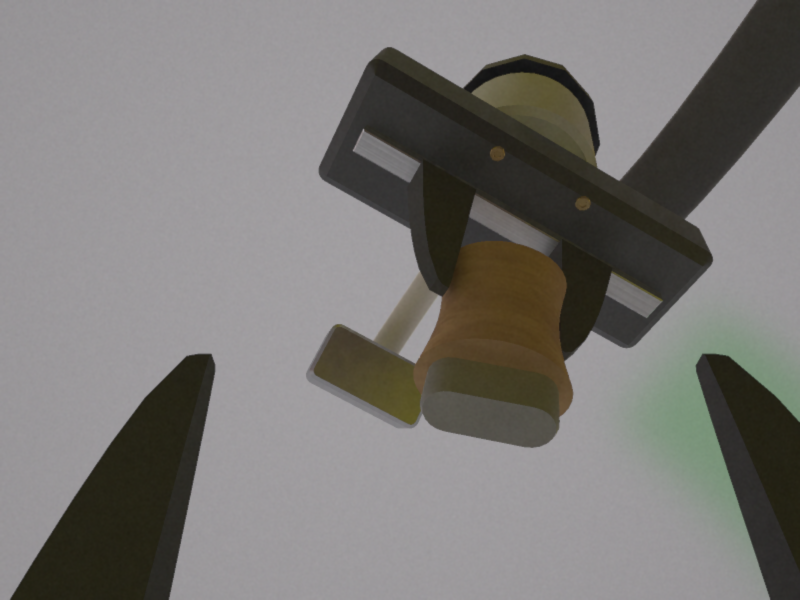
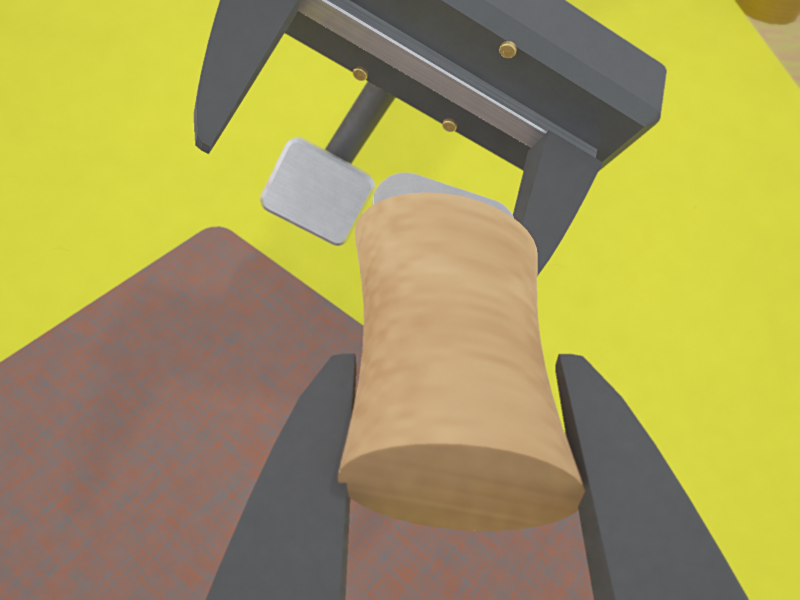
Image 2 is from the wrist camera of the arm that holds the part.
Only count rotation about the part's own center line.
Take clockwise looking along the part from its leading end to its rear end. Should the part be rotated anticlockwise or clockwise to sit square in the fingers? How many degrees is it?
clockwise, 22°

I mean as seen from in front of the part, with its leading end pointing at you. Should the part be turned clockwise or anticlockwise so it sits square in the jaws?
clockwise

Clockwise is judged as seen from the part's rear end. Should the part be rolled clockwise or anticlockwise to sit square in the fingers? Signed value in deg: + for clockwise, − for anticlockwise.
-22

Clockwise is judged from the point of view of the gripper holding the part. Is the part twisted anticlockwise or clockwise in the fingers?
clockwise
